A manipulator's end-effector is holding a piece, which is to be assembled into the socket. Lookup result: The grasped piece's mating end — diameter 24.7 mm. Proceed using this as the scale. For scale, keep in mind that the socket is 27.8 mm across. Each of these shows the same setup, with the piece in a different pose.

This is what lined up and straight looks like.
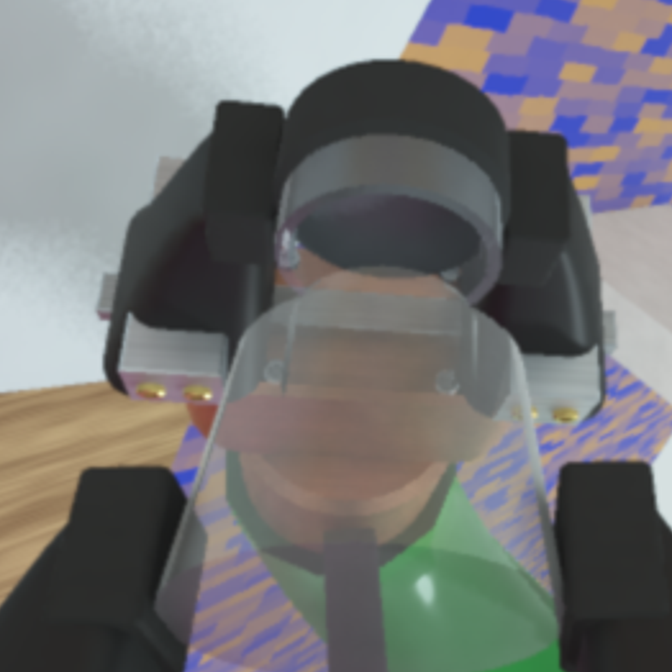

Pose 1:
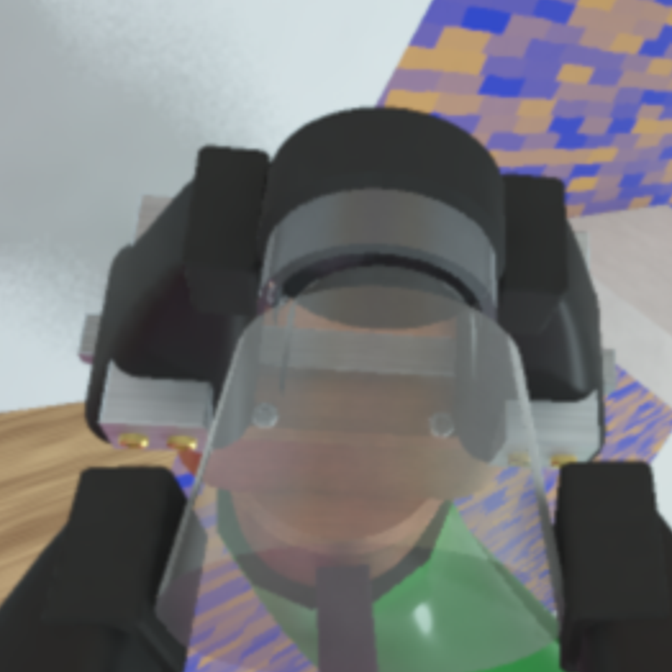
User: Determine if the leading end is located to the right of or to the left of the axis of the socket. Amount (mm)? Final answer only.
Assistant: 0.6 mm right
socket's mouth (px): (378, 318)

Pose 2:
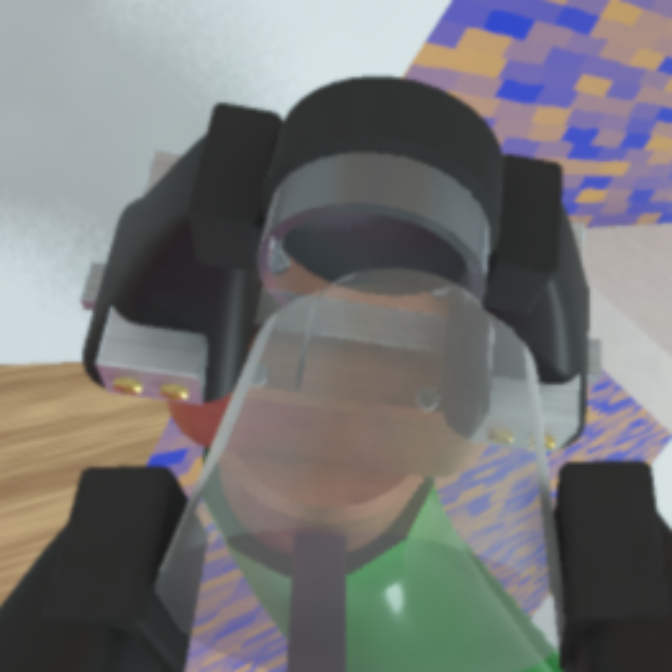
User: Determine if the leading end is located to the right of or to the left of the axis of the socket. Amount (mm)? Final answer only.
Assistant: 4.9 mm right
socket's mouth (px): (372, 279)

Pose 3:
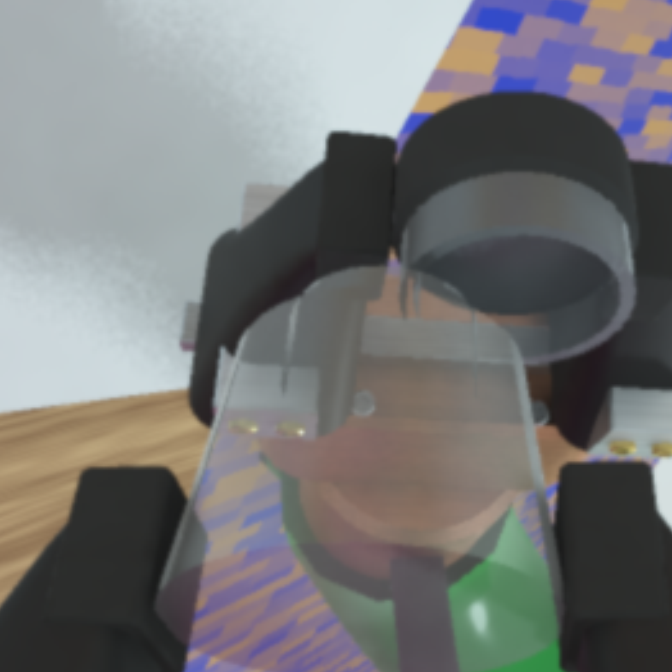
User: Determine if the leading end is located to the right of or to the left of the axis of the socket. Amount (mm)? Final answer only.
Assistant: 17.6 mm left
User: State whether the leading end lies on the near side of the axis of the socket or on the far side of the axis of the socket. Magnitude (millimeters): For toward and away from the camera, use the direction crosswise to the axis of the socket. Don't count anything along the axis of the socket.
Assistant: 1.6 mm to the far side
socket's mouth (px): (517, 301)

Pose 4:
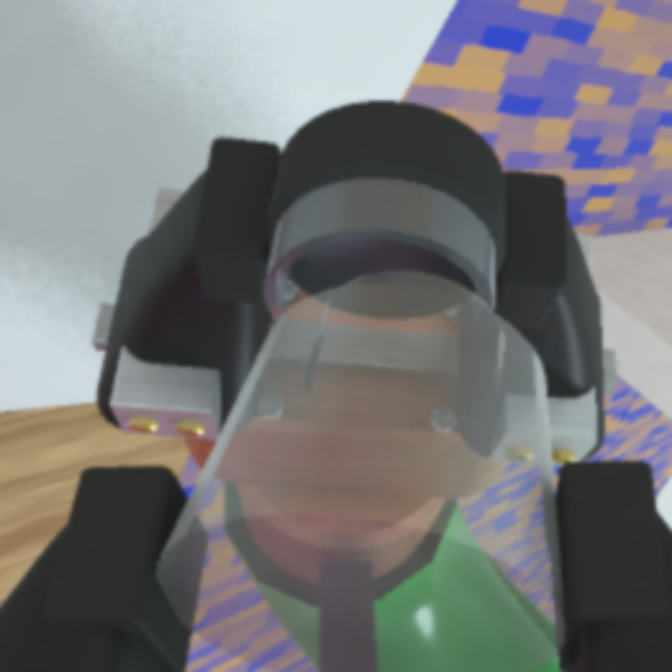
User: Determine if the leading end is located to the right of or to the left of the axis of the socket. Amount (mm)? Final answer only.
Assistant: 4.8 mm right
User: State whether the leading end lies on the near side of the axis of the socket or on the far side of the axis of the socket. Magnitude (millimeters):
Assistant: 1.0 mm to the near side
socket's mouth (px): (380, 304)

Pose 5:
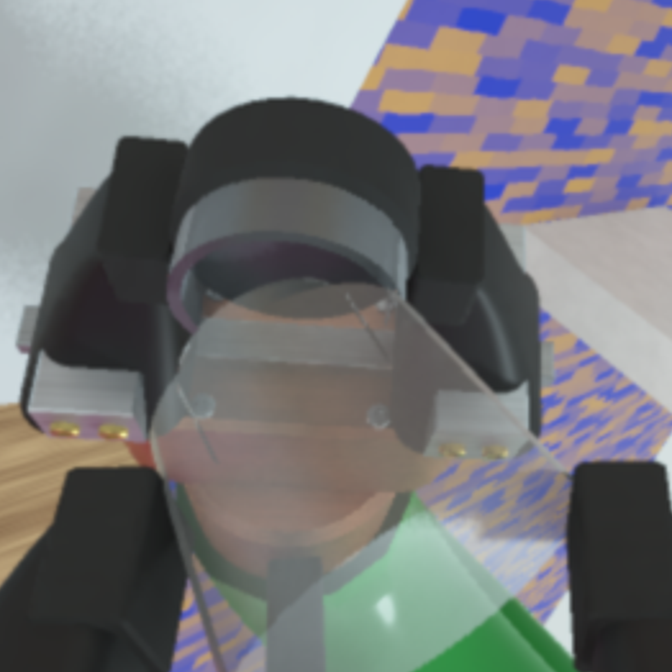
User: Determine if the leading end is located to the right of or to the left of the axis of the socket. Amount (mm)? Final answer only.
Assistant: 1.9 mm left
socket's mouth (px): (286, 306)

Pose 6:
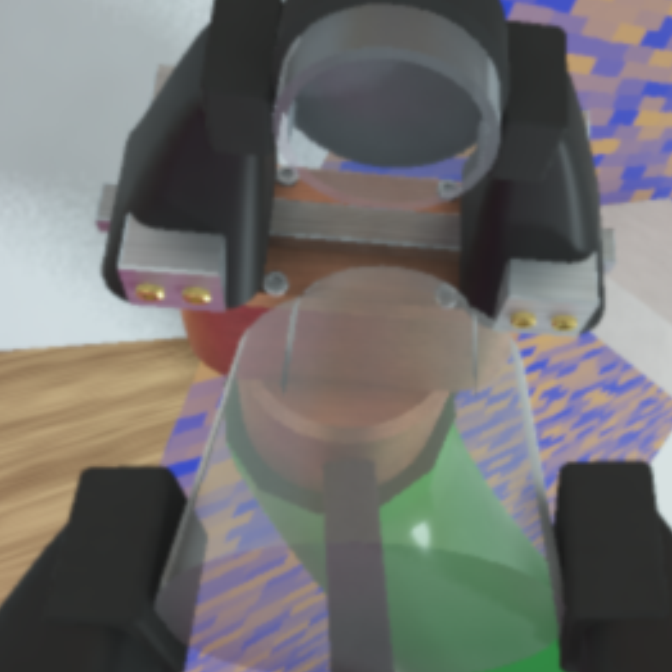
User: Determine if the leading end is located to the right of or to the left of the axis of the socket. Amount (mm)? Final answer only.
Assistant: 1.4 mm right
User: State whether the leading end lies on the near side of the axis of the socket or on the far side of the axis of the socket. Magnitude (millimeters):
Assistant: 10.7 mm to the far side
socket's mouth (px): (387, 136)

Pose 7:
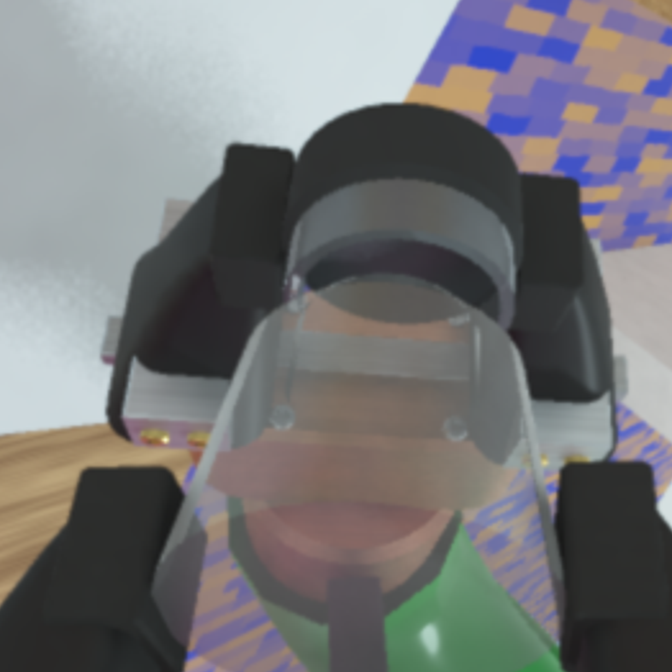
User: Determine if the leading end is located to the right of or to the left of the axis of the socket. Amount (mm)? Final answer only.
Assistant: 1.2 mm left
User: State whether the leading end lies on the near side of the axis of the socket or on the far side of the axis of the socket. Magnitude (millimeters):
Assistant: 1.5 mm to the far side
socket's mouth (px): (399, 306)
